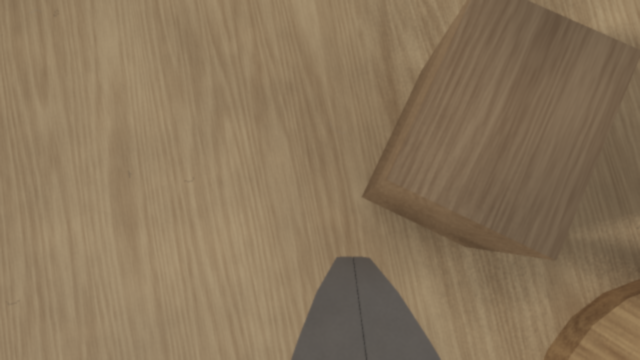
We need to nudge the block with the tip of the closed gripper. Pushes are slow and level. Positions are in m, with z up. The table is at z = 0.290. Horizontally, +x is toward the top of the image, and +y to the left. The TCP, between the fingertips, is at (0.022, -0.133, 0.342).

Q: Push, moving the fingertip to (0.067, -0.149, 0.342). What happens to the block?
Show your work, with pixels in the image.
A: The push goes from (352, 264) to (399, 122).
In the image, it goes mostly up.
The center of mass is at (471, 139). Projected to the push's height, it's at (492, 128).
The push's line passes left of the center of mass.
Pushing up, left of the center of mass, turns it clockwise.
Answer: It slides, and turns clockwise by about 25° (seen from above).

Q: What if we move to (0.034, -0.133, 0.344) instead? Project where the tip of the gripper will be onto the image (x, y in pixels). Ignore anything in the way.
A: (352, 224)

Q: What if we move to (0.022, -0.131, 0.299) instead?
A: (337, 254)

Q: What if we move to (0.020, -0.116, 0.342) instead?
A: (295, 270)

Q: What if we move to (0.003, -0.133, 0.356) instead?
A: (357, 338)
